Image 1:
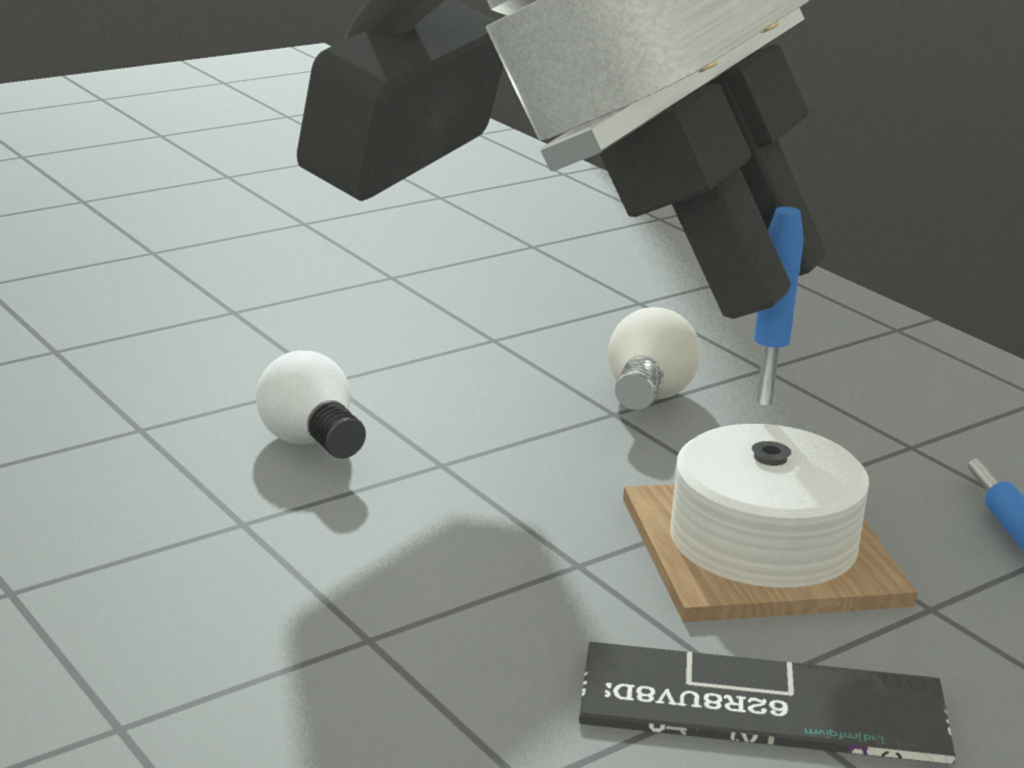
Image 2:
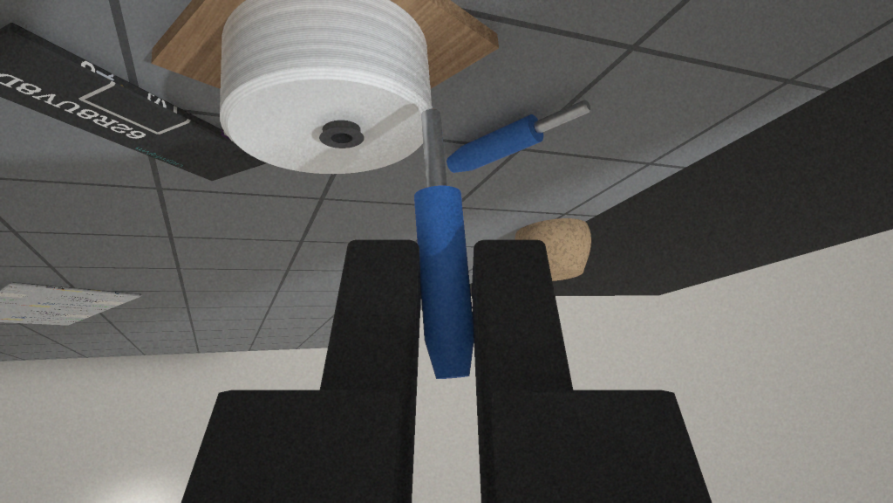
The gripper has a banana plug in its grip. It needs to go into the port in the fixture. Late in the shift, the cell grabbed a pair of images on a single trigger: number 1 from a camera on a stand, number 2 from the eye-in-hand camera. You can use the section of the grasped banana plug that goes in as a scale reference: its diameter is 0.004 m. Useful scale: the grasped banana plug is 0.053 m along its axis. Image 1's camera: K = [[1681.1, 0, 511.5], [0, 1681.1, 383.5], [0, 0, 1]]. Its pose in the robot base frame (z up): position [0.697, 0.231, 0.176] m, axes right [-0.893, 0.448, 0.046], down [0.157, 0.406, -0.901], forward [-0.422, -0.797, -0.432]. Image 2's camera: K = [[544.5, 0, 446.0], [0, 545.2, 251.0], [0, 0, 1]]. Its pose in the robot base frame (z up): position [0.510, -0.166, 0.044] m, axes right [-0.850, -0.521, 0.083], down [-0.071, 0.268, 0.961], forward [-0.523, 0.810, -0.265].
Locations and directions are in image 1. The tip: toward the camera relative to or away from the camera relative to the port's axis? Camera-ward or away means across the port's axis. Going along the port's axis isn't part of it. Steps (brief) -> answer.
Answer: Image 1: tip at (764, 404), port at (771, 450)
Image 2: tip at (430, 111), port at (341, 138)
Let g be the gap along the axis, d the offset away from image 1's camera, and s the offset to the right in image 1
s ≈ -3.2 mm
In image 1 it looks 11.5 mm out along the axis: 0.89 g + 0.45 d = 11.5
In image 2 it looks 17.8 mm across the axis (right is positive): 0.86 d + 0.51 s = 17.8
Solving: g = 1.5 mm, d = 22.6 mm
Final answer: Away
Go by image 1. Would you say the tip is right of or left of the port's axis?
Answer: Left
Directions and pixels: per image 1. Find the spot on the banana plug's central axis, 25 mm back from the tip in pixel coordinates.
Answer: (775, 314)
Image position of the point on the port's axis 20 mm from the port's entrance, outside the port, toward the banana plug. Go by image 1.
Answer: (780, 376)
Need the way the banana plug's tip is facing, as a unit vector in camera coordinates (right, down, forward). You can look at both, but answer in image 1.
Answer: [-0.05, 0.90, 0.43]
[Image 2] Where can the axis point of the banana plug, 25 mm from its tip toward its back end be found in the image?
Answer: (440, 229)
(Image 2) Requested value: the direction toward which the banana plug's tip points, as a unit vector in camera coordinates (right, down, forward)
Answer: [-0.08, -0.96, 0.26]
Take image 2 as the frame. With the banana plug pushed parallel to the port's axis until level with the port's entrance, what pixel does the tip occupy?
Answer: (430, 105)
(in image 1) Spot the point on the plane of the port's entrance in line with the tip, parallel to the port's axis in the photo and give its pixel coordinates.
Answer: (763, 409)
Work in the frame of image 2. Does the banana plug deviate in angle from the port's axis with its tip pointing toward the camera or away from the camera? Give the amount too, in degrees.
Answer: 0°
